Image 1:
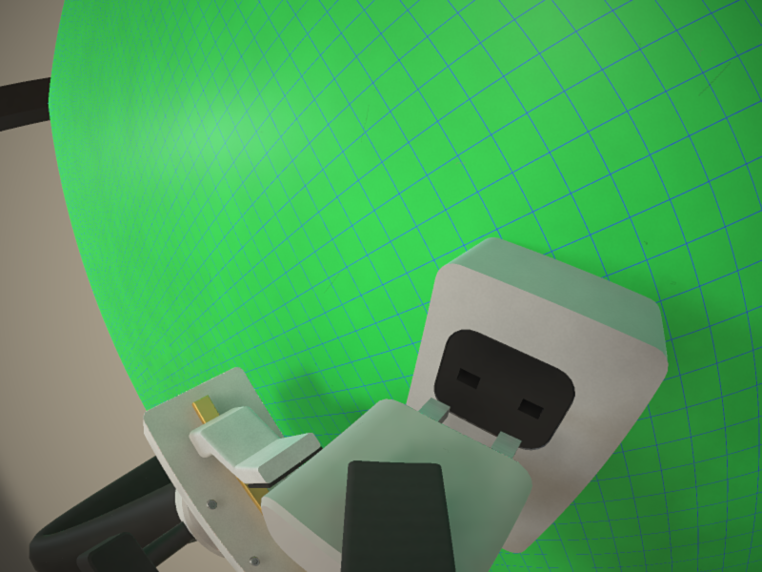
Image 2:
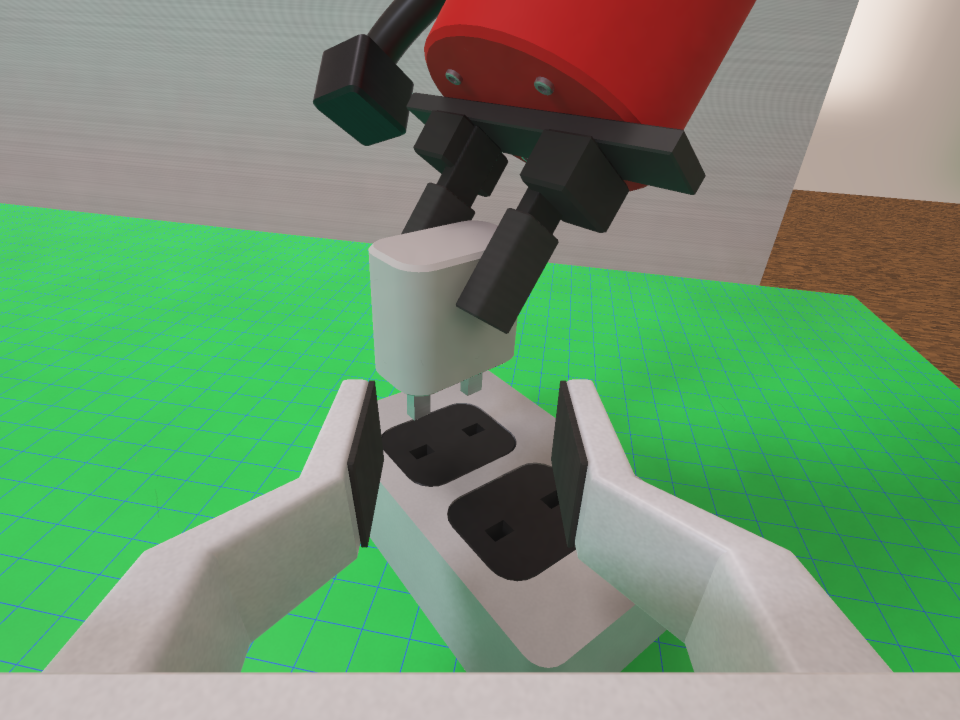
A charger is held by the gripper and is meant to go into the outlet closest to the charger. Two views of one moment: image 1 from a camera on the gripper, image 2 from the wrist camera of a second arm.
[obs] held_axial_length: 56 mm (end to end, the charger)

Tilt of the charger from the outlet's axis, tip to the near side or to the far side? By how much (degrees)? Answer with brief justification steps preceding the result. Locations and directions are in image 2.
Tip at (445, 402)
50 mm back along its center line: (449, 261)
If it were straight, that would be at (450, 259)
The difference has a component of 1.4 px to the near side
At about 1.21 px/mm, that's 1.4 / 1.21 = 1.2 mm
Its tail end leans asin(1.2 / 50) = 1° that way, so its tip points to the far side
Answer: far side, 1°

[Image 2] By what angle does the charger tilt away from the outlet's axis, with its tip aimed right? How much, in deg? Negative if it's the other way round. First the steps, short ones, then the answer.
Tip at (445, 402)
50 mm back along its center line: (449, 261)
If it were straight, that would be at (450, 259)
The difference has a component of 1.6 px left
At about 3.5 px/mm, that's 1.6 / 3.5 = 0.5 mm
Its tail end leans asin(0.5 / 50) = 1° that way, so its tip points right
Answer: 1

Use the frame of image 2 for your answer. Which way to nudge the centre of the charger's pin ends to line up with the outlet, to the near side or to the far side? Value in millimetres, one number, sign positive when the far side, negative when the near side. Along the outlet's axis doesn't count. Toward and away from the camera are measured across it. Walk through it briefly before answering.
Image 2: tip at (445, 402), outlet at (448, 440)
Image 1: tip at (474, 422), outlet at (499, 393)
Let g be the gap along the axis, d the offset away from image 2's camera, and s the offset to the right in image 2
s ≈ -1.4 mm
In image 2 it looks 12.4 mm out along the axis: 0.78 g + 0.63 d = 12.4
In image 1 it looks 10.4 mm out along the axis: 0.64 g - 0.67 d + 0.38 s = 10.4
Solving: g = 16.4 mm, d = -0.6 mm
Answer: 0.6

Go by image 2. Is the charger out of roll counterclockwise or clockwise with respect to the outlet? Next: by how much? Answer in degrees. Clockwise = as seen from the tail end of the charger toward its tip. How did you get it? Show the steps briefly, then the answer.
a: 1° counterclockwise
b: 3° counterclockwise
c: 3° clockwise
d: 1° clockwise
Across its tip, its midline runs from (410, 418) to (477, 388)
Matched to the outlet, that would run from (409, 417) to (479, 389)
So it's rolled about 3° counterclockwise
Answer: b

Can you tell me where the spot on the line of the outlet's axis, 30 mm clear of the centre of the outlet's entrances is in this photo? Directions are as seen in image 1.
(457, 457)

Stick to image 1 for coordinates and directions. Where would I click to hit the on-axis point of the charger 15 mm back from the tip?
(448, 457)

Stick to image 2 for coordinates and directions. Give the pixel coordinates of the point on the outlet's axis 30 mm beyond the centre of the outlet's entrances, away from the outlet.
(451, 367)

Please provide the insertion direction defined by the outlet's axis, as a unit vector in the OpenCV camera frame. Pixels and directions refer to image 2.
[-0.05, 0.86, 0.50]

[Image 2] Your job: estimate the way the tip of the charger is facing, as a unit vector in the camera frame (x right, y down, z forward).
[-0.04, 0.85, 0.52]

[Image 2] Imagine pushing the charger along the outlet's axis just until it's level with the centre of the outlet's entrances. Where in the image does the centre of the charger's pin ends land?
(444, 441)

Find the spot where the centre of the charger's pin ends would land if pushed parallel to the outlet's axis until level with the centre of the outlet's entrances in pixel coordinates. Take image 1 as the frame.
(495, 391)

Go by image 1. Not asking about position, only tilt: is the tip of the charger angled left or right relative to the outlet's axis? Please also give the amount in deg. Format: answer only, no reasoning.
right, 1°

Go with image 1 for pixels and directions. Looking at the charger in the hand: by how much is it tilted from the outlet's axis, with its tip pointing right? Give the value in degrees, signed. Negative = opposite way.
1
